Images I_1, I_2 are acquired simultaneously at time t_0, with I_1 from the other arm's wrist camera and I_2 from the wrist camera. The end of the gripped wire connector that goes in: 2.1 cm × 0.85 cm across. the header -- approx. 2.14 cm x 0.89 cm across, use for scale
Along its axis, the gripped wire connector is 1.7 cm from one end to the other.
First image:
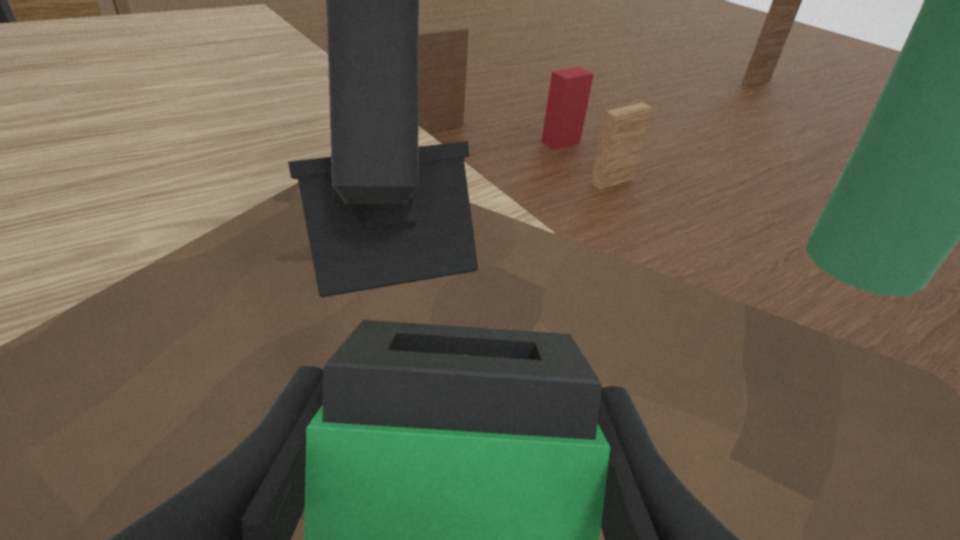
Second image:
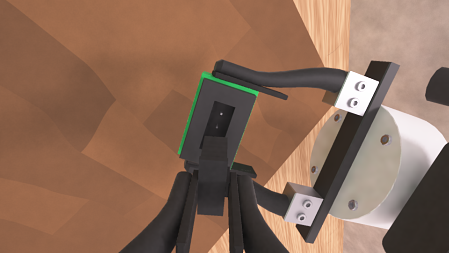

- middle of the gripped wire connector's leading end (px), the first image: (398, 279)
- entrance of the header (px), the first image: (465, 345)
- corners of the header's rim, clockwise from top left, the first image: (396, 332), (535, 342), (542, 360), (387, 350)
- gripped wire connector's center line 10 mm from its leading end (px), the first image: (387, 207)
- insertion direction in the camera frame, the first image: [-0.07, 0.99, 0.15]
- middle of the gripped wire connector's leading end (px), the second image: (214, 160)
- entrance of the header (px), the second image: (216, 128)
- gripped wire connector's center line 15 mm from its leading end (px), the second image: (212, 185)
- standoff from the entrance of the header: 9.6 mm
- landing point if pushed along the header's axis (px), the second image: (214, 151)
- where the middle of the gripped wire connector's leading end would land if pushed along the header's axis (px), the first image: (394, 346)
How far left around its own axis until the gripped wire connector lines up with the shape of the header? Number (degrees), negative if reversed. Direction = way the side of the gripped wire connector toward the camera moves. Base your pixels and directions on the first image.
14
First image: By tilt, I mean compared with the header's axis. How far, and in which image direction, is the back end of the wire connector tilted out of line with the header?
11° to the left
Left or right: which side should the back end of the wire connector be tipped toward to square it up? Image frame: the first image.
Right
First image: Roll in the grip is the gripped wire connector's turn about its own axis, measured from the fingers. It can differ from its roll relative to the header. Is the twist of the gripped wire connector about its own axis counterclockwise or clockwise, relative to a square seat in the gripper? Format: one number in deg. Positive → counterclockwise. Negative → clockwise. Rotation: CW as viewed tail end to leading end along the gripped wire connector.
0
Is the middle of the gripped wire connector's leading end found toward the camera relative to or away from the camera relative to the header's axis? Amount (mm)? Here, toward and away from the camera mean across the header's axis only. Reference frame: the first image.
toward, 1.7 mm
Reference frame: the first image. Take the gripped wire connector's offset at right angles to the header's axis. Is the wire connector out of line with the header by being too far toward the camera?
Yes
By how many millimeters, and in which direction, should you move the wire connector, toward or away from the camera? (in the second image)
10.2 mm toward the camera
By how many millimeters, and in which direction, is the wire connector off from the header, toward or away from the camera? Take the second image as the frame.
10.2 mm away from the camera
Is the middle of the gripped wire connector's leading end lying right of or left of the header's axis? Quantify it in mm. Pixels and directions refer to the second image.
left, 0.5 mm
